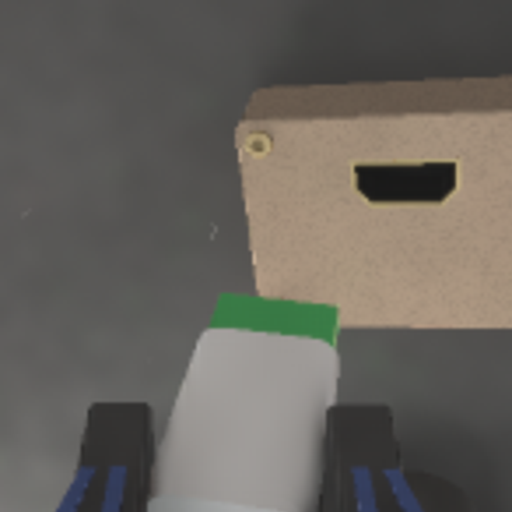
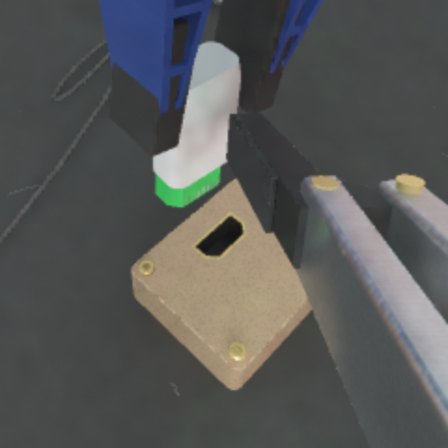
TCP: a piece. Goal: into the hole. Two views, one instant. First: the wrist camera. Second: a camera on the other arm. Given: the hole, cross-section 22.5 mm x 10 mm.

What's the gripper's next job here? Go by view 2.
Turn the piece 7° counterclockwise, as seen from its rear end. Move the piece 12.7 mm right and 16.7 mm away from the camera. Then push it straight in.
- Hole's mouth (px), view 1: [405, 183]
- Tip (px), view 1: [279, 319]
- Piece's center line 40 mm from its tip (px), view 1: [238, 475]
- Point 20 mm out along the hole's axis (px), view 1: [401, 228]
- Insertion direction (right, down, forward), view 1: [0.20, -0.47, 0.86]
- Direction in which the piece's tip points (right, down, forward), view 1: [0.20, -0.47, 0.86]
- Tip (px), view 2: [191, 187]
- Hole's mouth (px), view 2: [222, 237]
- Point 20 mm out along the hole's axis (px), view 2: [225, 209]
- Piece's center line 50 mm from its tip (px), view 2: [196, 70]
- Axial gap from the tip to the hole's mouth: 52.8 mm
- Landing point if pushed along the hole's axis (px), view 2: [187, 269]
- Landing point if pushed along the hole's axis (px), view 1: [314, 185]
